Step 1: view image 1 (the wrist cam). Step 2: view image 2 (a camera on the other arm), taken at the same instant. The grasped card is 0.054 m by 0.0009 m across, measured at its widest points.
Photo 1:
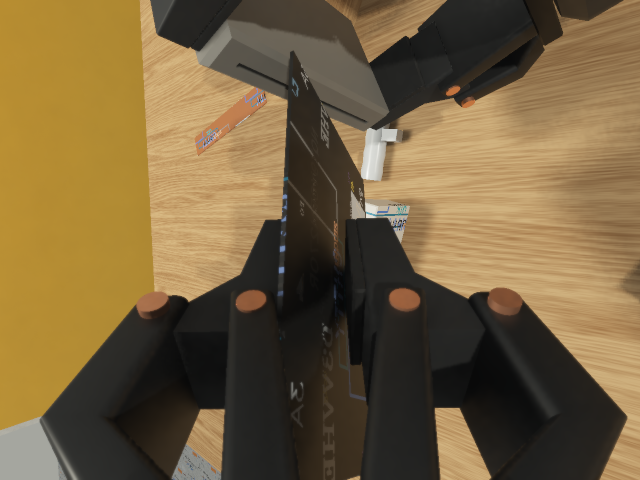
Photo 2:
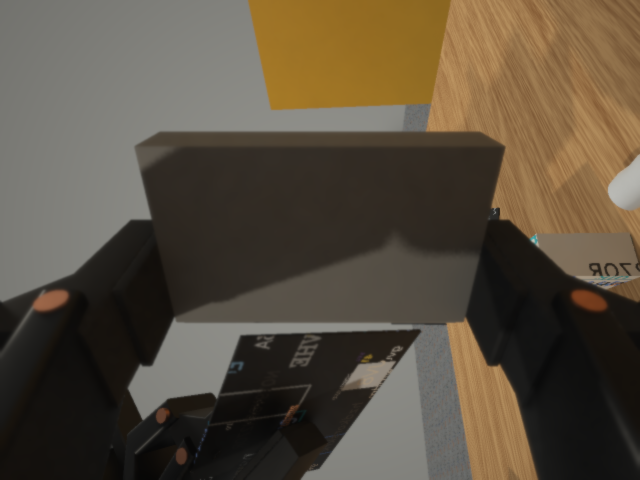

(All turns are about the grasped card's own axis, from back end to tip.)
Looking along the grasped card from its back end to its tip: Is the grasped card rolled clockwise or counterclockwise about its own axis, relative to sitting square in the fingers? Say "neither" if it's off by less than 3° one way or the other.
Counterclockwise
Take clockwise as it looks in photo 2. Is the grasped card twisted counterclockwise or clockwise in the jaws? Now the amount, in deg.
22° clockwise
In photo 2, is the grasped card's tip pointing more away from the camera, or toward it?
Toward
